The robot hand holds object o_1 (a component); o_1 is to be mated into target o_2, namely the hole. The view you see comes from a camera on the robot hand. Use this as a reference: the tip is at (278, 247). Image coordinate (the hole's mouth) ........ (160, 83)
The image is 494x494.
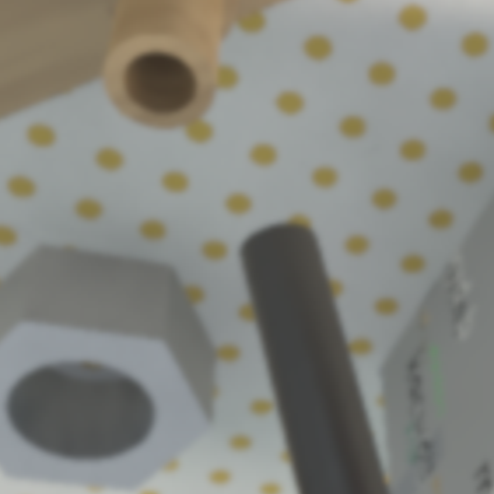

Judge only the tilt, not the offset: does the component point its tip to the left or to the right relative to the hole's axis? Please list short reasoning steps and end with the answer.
Tip at (278, 247)
20 mm back along its center line: (319, 400)
If it were straight, that would be at (277, 374)
The difference has a component of 46.5 px to the right
At about 10.07 px/mm, that's 46.5 / 10.07 = 4.6 mm
Its tail end leans asin(4.6 / 20) = 13° that way, so its tip points to the left
Answer: Left
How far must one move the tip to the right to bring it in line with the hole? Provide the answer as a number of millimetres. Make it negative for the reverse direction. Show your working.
Tip at (278, 247), hole at (160, 83)
Gap along the axis ≈ 32.4 mm
Pushed straight in, it lands at (280, 90)
Its miss has a component of 120.9 px to the right
Scale that way ≈ 8.06 px/mm
Offset = 120.9 / 8.06 = 15.0 mm
Answer: -15.0
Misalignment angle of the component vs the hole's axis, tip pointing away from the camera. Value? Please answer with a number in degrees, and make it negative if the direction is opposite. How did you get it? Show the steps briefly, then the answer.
Tip at (278, 247)
20 mm back along its center line: (319, 400)
If it were straight, that would be at (277, 374)
The difference has a component of 30.4 px further from the camera
At about 7.14 px/mm, that's 30.4 / 7.14 = 4.3 mm
Its tail end leans asin(4.3 / 20) = 12° that way, so its tip points nearer to the camera
Answer: -12
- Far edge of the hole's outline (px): (158, 113)
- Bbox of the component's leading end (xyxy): [239, 222, 318, 272]
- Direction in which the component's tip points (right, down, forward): [-0.30, -0.81, 0.51]
